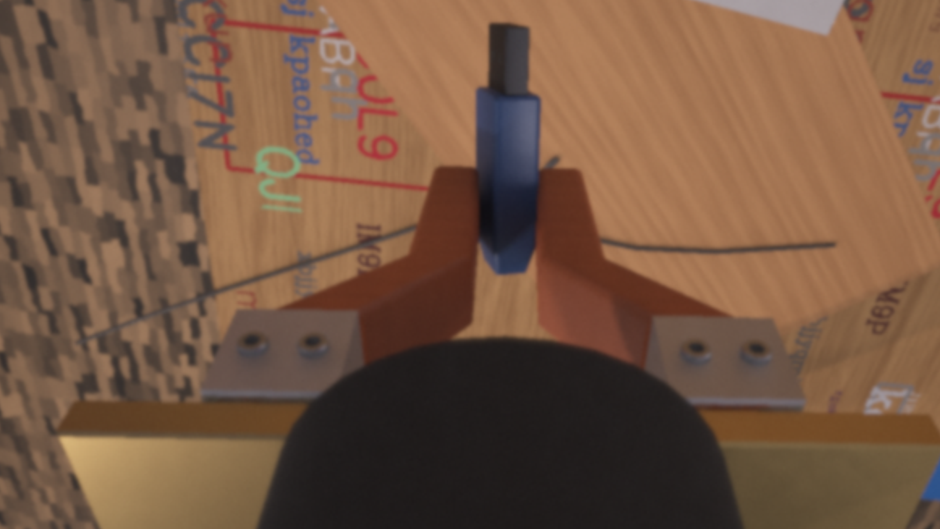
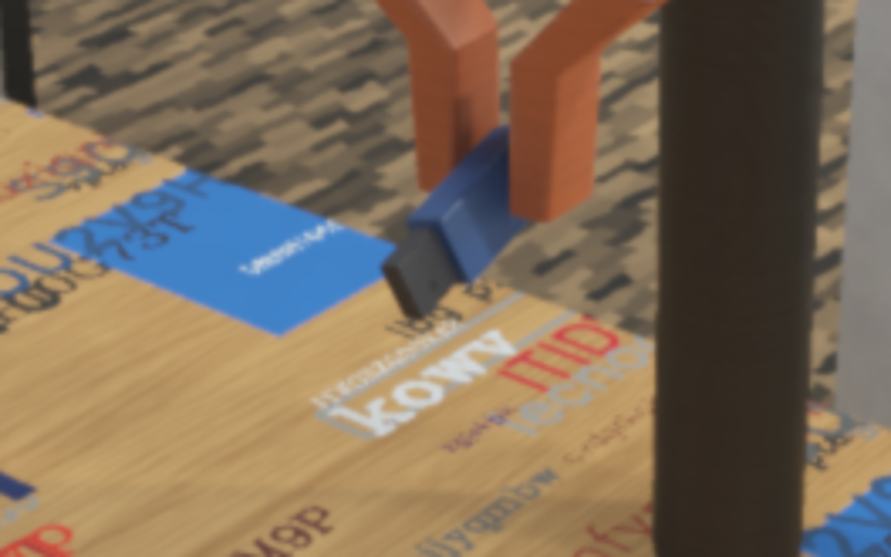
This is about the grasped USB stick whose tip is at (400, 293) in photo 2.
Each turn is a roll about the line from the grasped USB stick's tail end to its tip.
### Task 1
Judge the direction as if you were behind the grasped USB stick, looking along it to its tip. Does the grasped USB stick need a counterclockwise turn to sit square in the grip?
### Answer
Yes
